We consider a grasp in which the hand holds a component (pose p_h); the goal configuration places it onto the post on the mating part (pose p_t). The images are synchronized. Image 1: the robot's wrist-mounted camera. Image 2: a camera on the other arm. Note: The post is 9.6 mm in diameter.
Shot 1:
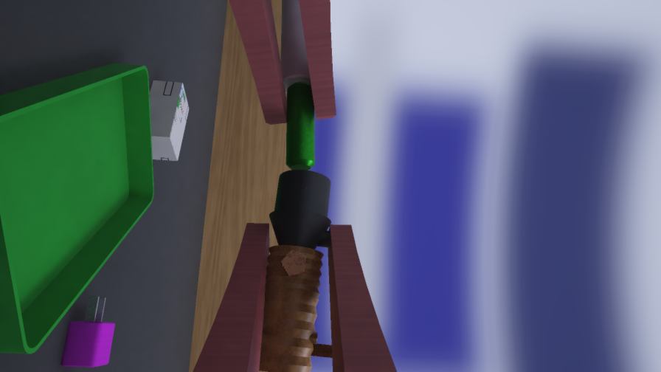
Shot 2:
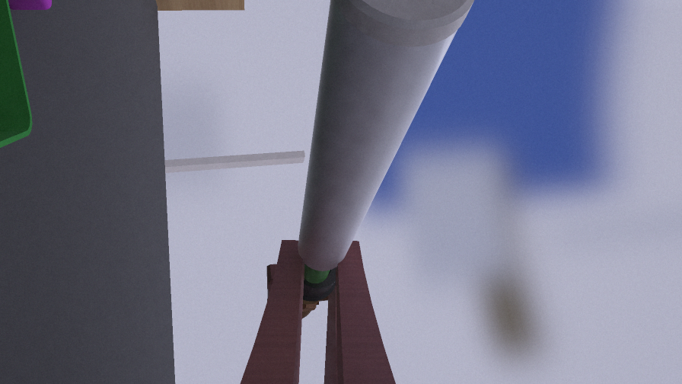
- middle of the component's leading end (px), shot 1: [305, 179]
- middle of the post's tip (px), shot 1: [300, 167]
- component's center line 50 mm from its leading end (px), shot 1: [285, 336]
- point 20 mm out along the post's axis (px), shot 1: [300, 227]
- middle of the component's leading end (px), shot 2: [318, 264]
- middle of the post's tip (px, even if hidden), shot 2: [315, 271]
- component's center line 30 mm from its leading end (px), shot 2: [304, 286]
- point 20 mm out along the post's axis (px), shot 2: [311, 282]
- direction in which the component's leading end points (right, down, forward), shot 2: [0.22, -0.43, -0.87]
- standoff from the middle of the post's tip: 3.1 mm
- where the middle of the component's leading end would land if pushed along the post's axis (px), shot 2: [318, 262]
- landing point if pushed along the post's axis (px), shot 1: [305, 170]
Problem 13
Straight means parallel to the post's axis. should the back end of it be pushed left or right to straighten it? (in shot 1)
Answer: right
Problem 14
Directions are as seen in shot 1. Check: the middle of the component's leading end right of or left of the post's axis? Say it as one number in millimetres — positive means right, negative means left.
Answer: 1.6
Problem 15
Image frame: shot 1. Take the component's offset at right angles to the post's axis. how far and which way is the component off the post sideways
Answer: 1.6 mm right
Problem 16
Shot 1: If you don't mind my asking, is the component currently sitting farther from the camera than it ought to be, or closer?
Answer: farther
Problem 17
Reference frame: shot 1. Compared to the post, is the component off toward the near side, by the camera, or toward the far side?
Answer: Toward the far side, 2.8 mm.
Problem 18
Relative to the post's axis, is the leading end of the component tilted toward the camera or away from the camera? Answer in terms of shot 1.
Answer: away
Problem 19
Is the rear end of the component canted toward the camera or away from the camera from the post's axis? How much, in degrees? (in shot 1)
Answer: toward, 3 degrees
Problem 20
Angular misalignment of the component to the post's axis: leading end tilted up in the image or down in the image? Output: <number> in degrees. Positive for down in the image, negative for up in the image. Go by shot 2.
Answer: -3
